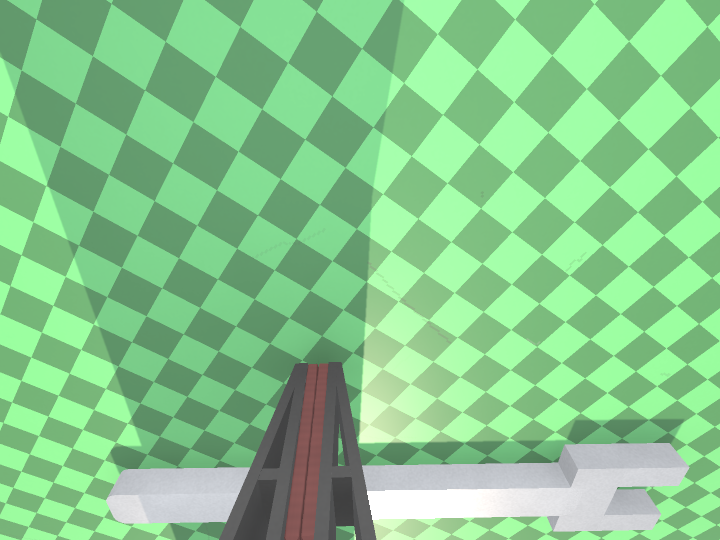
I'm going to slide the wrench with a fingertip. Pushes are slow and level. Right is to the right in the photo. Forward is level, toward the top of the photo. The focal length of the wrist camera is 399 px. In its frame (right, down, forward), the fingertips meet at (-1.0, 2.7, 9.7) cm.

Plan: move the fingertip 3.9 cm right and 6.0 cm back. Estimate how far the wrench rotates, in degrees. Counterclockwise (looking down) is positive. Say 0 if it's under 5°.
0

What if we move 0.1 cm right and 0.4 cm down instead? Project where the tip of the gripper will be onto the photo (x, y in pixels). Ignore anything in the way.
(324, 369)
